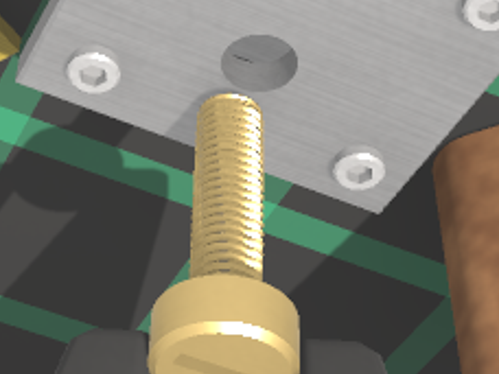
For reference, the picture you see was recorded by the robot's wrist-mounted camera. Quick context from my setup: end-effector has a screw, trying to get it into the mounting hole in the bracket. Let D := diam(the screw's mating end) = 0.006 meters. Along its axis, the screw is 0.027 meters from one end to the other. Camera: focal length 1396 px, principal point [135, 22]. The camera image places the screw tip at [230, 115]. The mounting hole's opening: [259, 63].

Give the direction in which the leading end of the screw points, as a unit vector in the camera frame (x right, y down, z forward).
[0.07, -0.67, 0.74]

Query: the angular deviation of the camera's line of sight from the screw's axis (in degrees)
46°

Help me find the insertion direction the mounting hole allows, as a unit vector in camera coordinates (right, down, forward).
[0.06, -0.64, 0.76]

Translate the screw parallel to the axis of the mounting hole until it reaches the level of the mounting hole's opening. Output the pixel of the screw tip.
[230, 104]

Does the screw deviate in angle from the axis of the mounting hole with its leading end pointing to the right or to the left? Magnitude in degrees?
Right, 1°

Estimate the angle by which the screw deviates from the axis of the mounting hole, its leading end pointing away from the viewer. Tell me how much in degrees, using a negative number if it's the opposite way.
-2

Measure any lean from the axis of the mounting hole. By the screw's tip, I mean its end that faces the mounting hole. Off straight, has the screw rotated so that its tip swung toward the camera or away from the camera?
Toward the camera

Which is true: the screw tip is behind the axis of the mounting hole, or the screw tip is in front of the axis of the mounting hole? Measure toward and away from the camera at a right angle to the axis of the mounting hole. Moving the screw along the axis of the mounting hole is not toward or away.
Behind

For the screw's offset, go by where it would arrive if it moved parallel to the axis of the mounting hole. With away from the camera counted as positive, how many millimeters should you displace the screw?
-4.8 mm

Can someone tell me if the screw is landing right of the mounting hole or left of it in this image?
It's landing left of it.

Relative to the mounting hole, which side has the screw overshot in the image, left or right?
Left
